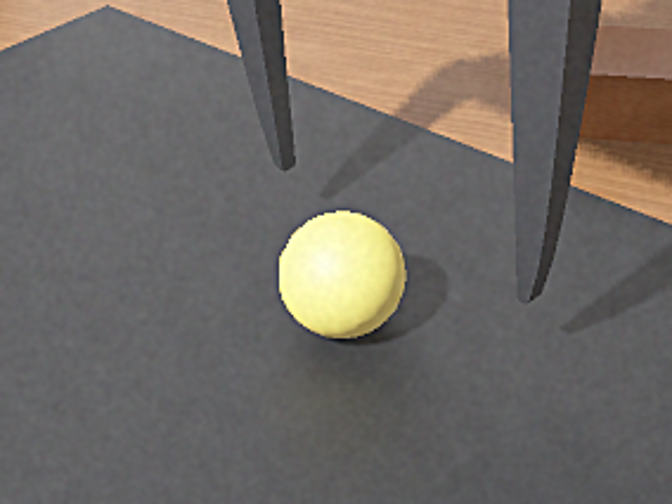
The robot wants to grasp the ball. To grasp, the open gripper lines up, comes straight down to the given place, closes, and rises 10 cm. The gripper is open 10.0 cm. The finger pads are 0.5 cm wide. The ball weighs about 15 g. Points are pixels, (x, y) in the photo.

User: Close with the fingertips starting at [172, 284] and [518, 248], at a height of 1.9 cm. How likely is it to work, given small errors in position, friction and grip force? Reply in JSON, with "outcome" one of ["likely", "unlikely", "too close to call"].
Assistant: {"outcome": "likely"}
